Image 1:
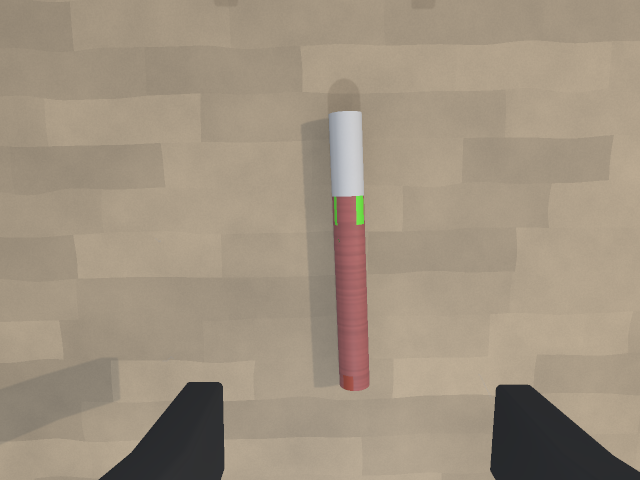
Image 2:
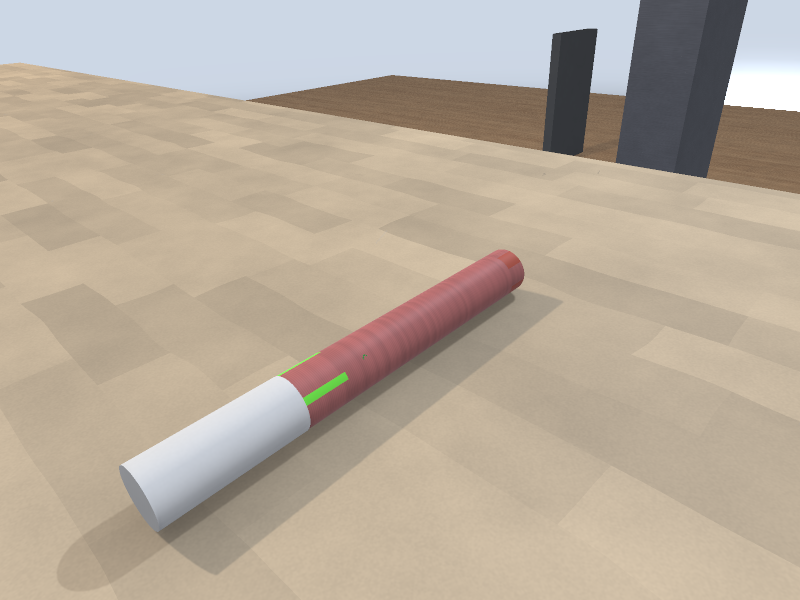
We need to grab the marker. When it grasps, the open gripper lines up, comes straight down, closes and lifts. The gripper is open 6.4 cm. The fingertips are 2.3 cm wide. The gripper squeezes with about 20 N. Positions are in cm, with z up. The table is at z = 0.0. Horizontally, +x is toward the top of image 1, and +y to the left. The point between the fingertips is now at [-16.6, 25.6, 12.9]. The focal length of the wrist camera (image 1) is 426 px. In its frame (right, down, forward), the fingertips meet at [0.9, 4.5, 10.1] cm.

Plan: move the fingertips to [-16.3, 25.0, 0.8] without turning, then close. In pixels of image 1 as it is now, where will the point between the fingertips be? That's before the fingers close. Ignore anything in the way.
[348, 288]

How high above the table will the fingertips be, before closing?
0.8 cm

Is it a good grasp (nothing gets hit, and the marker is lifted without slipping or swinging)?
Yes.
